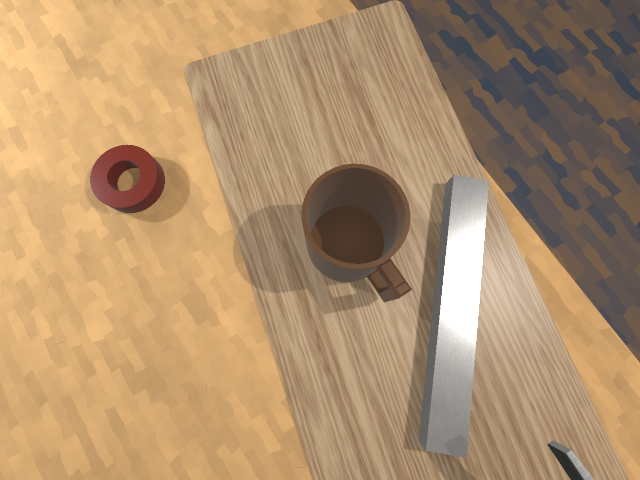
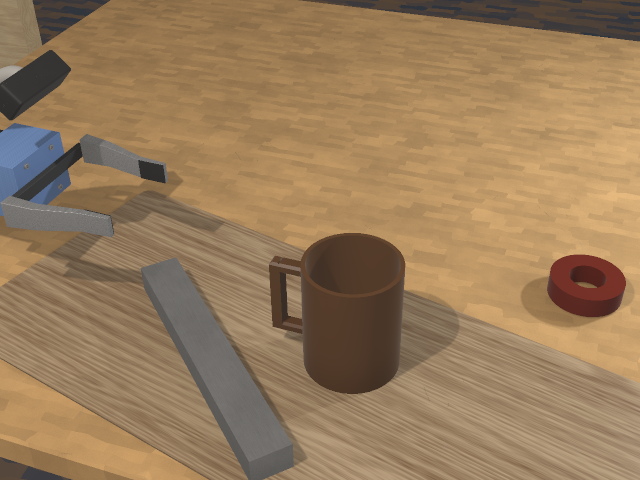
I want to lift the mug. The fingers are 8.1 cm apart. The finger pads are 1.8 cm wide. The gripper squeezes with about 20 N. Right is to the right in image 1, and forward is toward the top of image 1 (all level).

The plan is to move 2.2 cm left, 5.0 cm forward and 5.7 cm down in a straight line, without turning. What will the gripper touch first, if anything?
Nothing
